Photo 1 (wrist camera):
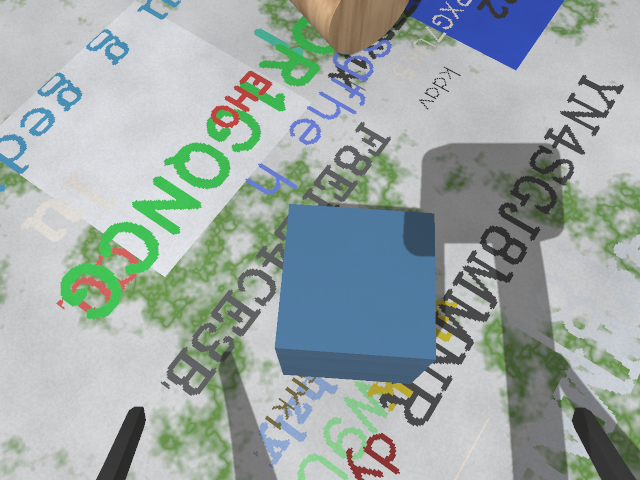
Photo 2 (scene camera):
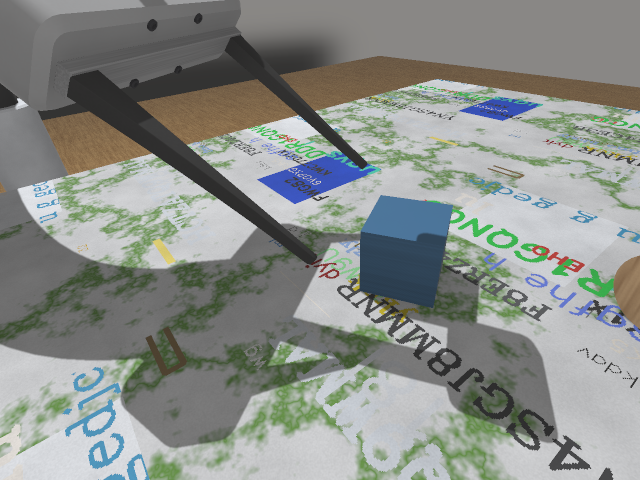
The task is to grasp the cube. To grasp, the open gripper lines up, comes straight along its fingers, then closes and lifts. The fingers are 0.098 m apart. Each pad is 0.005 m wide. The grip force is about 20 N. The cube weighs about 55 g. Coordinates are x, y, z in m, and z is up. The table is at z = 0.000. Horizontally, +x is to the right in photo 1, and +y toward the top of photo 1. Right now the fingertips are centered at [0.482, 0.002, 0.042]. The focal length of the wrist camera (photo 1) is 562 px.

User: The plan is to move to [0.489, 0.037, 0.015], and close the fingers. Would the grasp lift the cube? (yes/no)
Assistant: yes
